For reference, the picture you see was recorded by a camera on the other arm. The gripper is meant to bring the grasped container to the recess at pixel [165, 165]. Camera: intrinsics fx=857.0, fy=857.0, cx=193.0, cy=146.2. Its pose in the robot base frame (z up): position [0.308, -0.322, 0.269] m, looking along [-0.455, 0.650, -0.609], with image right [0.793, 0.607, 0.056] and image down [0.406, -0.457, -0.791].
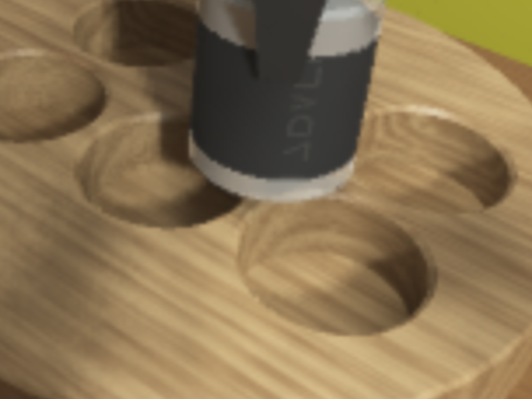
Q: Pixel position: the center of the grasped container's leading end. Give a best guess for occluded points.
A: (270, 156)
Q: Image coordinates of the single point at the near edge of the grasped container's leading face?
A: (270, 201)
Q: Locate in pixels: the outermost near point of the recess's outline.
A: (155, 223)
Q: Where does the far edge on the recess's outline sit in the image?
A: (173, 116)
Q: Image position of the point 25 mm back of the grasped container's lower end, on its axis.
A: (278, 93)
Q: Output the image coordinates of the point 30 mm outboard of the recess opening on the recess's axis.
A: (168, 95)
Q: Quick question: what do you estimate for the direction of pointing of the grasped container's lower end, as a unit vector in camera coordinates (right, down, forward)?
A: [-0.06, 0.84, 0.55]
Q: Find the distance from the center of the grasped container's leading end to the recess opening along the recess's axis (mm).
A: 8.8 mm
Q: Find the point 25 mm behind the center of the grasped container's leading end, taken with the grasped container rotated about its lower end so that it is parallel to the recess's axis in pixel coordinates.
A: (278, 96)
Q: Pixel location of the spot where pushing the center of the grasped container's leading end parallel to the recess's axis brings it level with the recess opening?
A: (267, 175)
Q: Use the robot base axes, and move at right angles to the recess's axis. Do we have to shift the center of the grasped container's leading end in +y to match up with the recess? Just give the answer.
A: No
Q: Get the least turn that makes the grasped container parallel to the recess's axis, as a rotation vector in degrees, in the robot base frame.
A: [4, 2, 0]
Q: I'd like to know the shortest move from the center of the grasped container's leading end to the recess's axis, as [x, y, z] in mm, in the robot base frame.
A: [-30.7, -19.5, 0.0]
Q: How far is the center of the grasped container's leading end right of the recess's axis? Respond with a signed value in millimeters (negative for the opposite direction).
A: 36.3
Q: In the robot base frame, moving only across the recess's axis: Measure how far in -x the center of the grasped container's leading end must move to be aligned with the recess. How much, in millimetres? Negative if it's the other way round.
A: 30.7
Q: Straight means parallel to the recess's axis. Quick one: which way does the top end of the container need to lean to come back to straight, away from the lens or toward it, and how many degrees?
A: Toward the lens, 4°
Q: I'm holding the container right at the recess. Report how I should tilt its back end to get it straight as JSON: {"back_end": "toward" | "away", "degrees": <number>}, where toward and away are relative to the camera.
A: {"back_end": "toward", "degrees": 4}
